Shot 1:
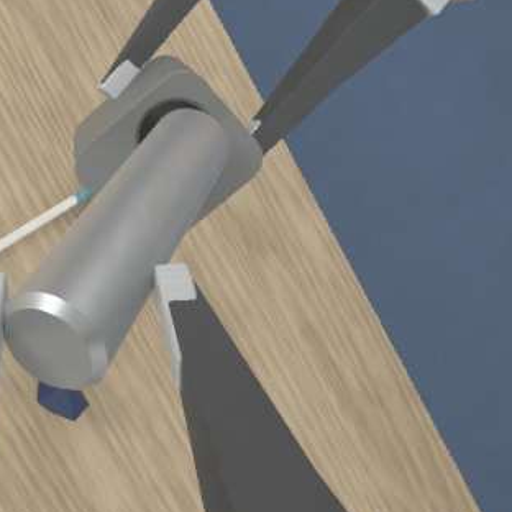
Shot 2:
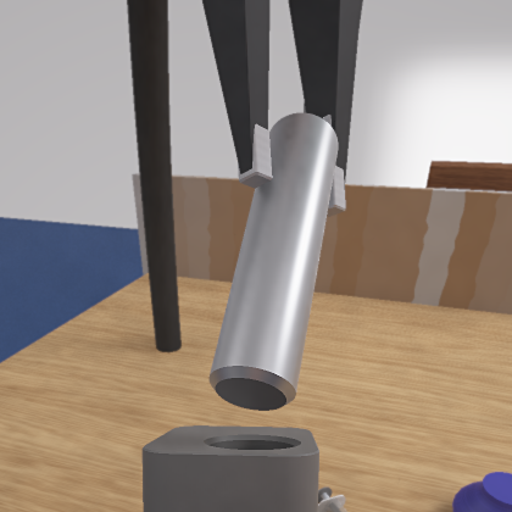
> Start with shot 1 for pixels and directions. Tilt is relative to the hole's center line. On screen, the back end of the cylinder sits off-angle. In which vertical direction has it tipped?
Down

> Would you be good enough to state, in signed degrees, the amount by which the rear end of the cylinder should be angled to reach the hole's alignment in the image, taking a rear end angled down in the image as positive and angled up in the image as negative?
-12°

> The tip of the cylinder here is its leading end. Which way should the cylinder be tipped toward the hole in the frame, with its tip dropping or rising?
dropping

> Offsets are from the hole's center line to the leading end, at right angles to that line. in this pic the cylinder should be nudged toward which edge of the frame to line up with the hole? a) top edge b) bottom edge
b

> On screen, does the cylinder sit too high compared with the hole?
Yes

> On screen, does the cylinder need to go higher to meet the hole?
No

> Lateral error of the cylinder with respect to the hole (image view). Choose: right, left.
Right

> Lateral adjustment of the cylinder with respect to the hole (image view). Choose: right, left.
Left

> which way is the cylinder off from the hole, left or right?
right

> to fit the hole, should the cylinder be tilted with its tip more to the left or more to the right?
left
